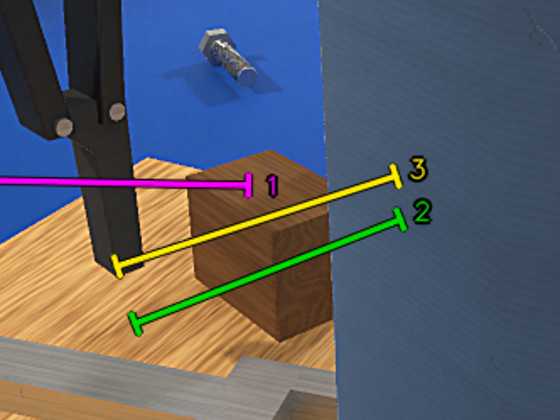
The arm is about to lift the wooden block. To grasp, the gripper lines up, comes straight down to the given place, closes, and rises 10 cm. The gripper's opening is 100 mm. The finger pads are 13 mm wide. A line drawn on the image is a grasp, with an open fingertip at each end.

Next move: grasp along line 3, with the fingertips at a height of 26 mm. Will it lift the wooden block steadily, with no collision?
Yes
